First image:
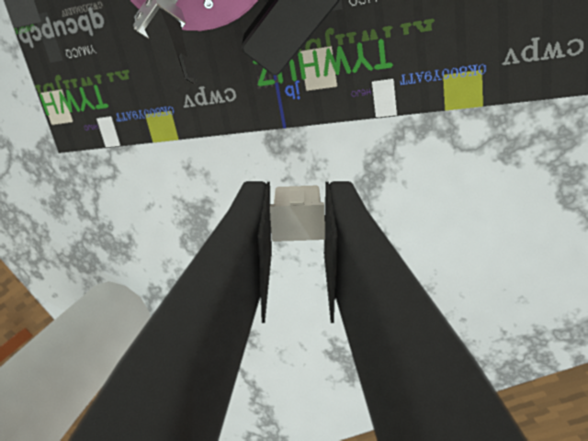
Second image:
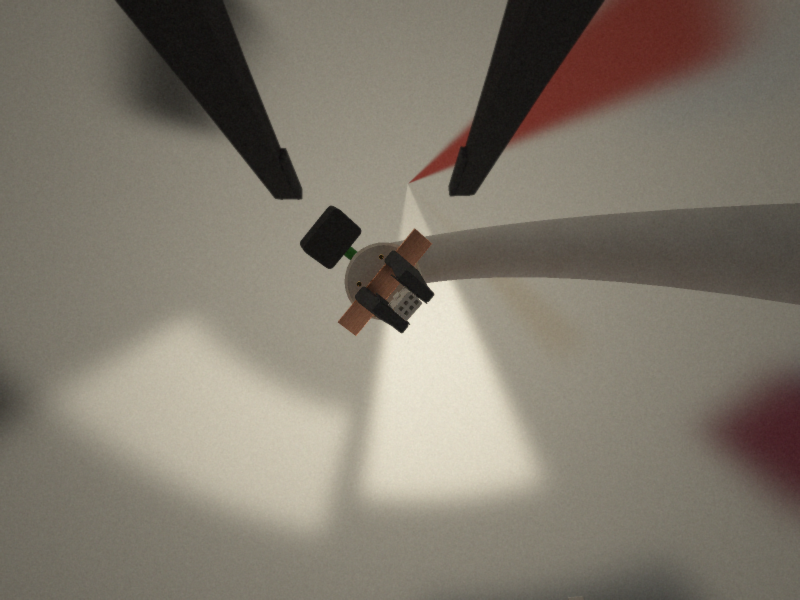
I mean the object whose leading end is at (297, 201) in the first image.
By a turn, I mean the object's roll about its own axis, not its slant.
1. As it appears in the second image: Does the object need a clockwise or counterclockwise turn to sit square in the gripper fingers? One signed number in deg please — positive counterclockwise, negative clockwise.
2
